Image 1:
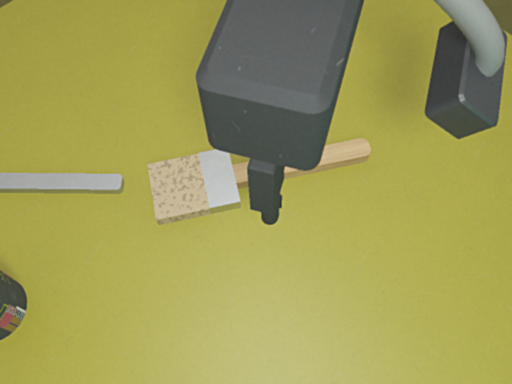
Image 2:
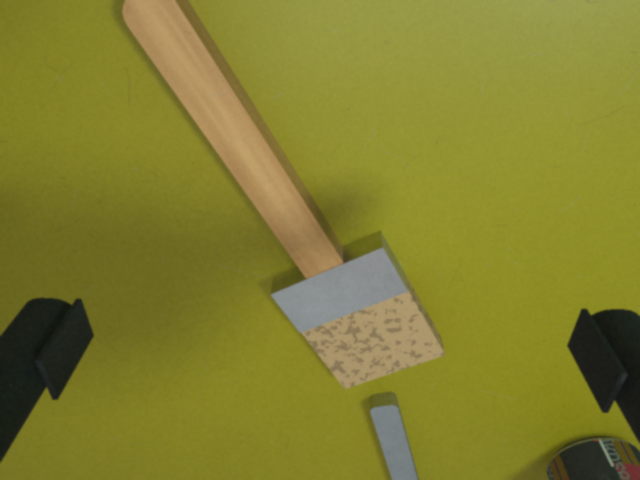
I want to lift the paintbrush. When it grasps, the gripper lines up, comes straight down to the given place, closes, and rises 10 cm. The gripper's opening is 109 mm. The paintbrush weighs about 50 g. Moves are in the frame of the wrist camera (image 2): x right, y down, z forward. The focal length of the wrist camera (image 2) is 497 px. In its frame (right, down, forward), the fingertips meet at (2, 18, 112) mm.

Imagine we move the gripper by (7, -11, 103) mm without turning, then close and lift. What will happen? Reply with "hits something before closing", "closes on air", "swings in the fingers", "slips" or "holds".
holds

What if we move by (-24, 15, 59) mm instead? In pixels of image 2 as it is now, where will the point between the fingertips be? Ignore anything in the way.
(255, 337)

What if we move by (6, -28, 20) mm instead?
(351, 204)
